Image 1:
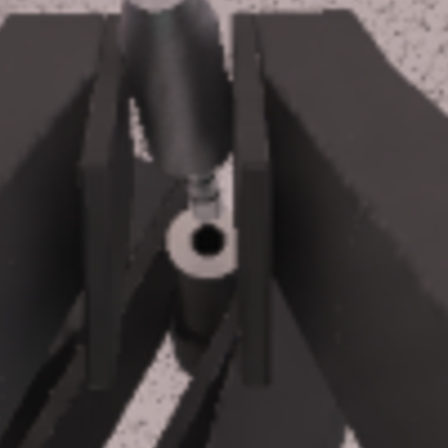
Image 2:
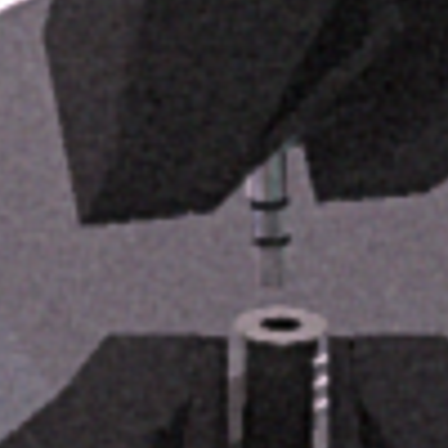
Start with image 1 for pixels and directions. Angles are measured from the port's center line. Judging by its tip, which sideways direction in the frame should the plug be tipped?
Left

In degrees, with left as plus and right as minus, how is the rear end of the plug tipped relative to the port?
+5°

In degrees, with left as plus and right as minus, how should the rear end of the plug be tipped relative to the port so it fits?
-5°

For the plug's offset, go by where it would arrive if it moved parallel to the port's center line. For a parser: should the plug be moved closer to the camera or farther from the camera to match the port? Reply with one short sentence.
It should be moved closer to the camera.

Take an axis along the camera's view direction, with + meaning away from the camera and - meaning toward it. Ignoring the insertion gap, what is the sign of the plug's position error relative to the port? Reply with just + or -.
+

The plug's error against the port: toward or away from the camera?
Away
